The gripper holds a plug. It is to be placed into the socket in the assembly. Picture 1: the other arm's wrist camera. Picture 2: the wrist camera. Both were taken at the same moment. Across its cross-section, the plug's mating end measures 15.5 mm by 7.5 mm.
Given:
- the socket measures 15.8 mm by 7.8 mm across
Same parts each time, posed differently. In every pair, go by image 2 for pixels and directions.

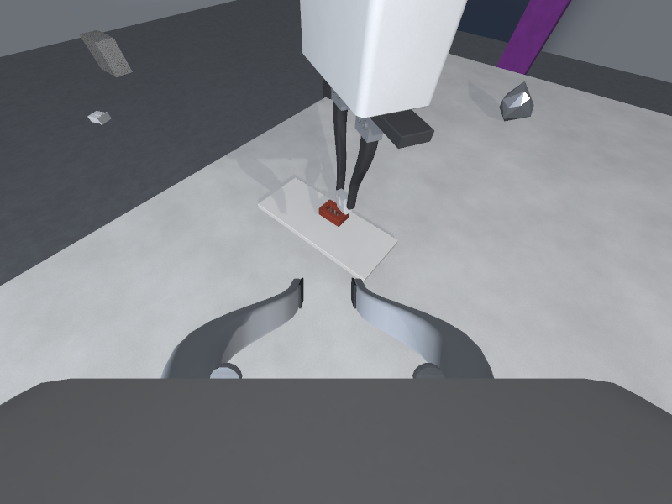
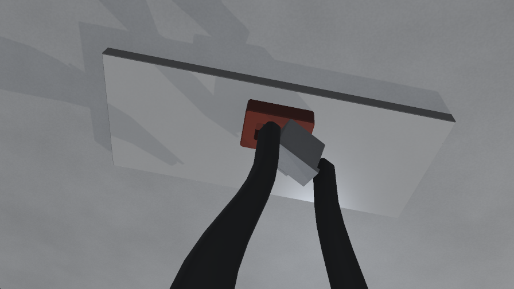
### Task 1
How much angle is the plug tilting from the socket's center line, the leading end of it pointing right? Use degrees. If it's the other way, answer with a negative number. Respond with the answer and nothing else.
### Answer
+14.5

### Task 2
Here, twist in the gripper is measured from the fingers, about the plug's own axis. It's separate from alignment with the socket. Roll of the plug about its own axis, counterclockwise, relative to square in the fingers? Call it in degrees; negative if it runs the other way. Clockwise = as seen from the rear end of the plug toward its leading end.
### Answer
+7.2

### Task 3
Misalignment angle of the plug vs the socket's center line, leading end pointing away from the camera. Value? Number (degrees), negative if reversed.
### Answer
+3.4
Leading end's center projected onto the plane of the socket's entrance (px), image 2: (302, 131)
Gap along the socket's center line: 3.7 mm

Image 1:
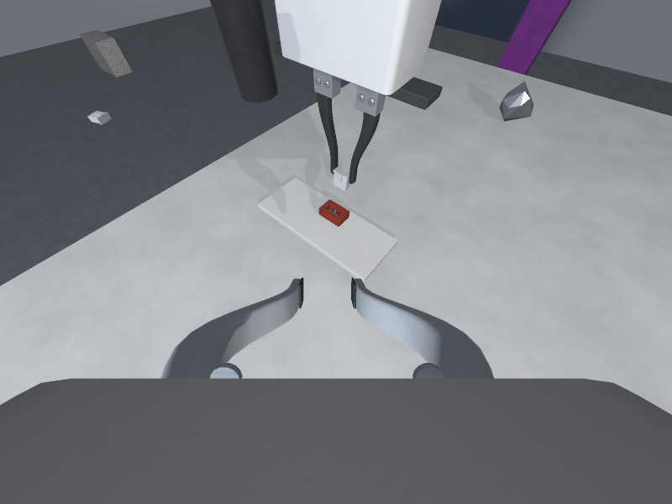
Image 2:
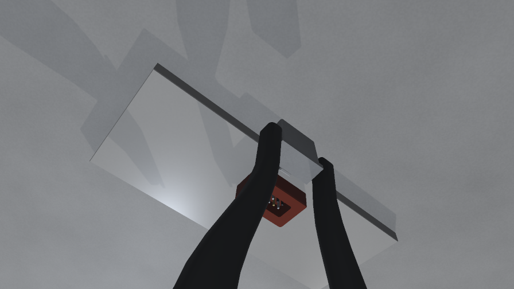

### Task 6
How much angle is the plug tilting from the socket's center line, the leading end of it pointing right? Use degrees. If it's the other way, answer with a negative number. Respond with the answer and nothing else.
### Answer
-2.7

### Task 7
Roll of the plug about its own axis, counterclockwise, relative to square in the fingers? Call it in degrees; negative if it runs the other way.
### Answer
0.0

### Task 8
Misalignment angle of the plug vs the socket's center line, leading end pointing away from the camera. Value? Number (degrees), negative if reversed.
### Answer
+3.4
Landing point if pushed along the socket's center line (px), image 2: (291, 136)
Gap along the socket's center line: 0.4 mm

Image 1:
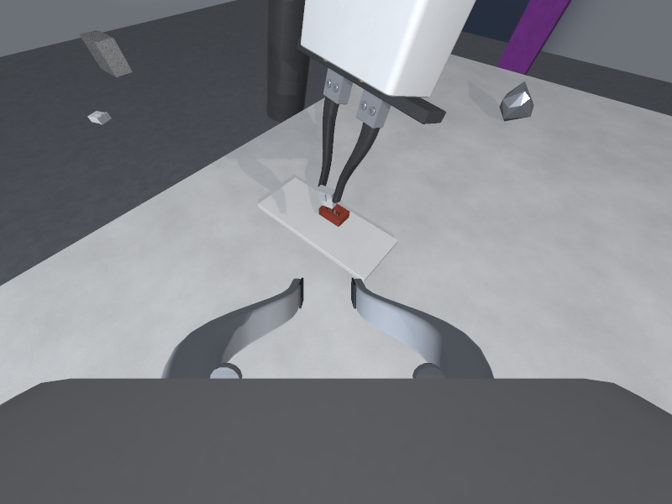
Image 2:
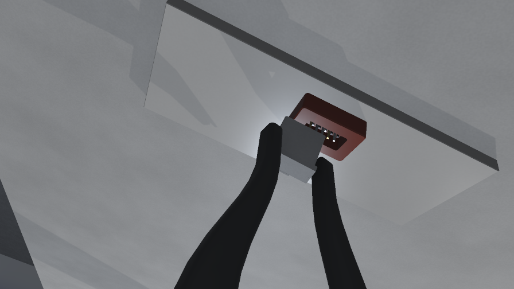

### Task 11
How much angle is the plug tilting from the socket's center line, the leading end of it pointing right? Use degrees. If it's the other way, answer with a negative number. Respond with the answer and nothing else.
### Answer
+7.7

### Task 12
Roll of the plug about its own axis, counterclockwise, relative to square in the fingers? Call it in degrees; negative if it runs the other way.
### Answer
+19.3

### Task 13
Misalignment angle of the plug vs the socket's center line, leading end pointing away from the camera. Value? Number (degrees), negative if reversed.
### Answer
+0.8
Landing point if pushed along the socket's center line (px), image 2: (303, 127)
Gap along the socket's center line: 2.3 mm

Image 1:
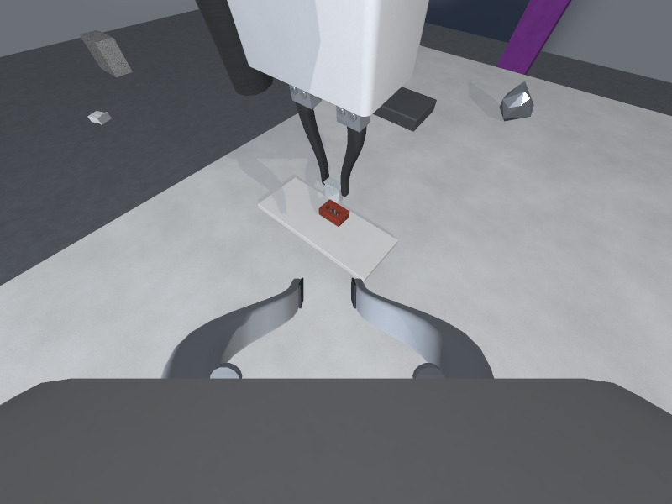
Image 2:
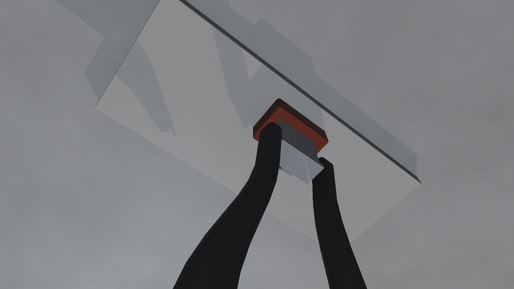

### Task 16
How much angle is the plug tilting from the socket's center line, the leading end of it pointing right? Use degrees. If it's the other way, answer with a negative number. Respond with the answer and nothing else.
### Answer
0.0

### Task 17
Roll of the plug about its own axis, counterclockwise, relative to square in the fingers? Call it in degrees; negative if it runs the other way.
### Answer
+0.8

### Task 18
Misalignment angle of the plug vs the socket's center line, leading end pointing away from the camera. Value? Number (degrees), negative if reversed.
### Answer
0.0
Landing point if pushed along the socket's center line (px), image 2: (288, 126)
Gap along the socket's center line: 9.6 mm

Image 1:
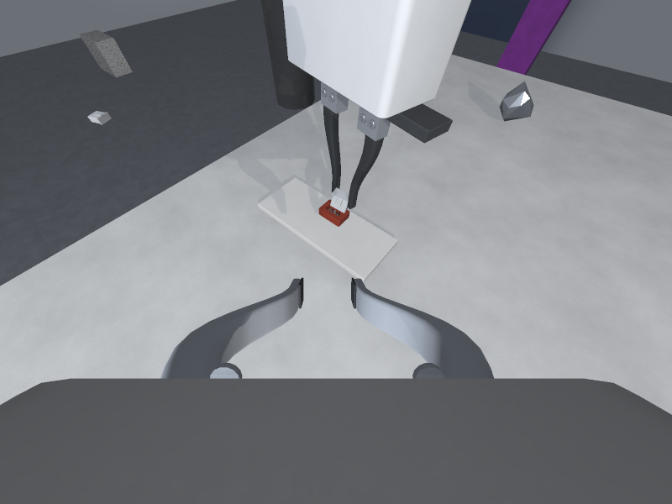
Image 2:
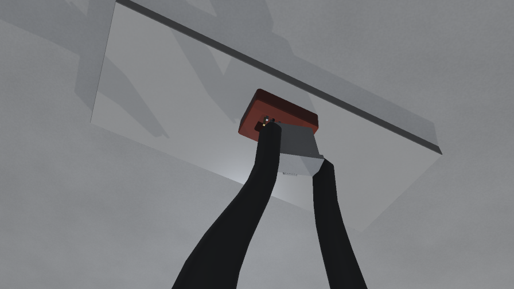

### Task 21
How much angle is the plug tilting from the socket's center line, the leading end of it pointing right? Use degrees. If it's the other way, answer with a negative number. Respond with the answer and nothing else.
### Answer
-9.1

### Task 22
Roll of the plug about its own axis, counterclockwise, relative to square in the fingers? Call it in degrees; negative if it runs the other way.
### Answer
+24.3

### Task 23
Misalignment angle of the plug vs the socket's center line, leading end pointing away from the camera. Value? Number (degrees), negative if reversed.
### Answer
-3.7
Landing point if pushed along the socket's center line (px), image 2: (288, 127)
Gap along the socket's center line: 3.3 mm

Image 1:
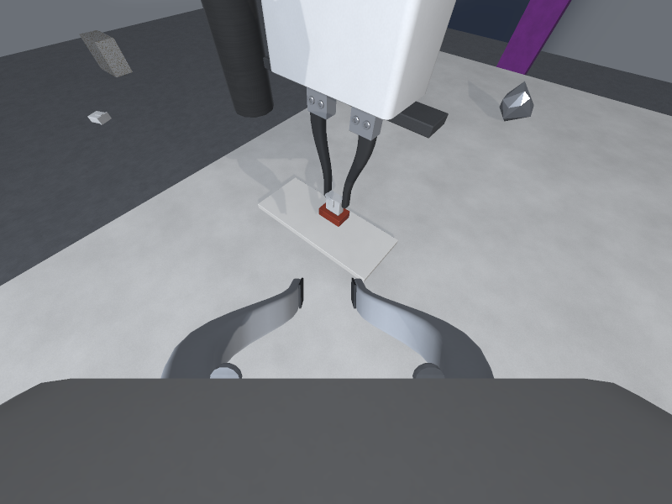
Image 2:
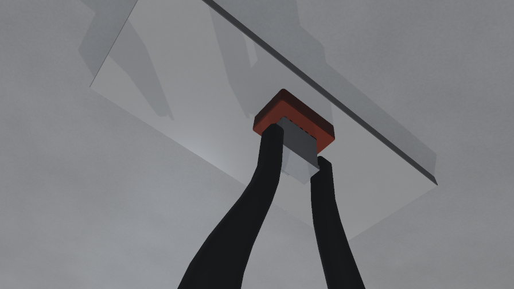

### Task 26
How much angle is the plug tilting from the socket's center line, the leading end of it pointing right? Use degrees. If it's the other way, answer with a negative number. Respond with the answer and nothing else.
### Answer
0.0

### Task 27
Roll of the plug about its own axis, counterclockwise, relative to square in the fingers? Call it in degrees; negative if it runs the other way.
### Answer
0.0

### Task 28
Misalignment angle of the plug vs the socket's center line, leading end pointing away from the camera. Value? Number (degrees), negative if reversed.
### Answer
0.0
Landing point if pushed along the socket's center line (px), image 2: (293, 134)
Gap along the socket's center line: 0.1 mm
